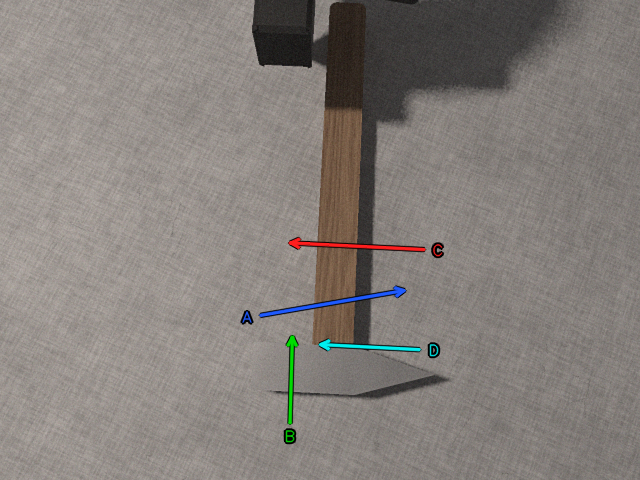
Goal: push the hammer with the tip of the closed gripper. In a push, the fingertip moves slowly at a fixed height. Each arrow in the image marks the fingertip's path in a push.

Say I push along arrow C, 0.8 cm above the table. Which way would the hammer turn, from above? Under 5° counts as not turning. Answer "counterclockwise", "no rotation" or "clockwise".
counterclockwise
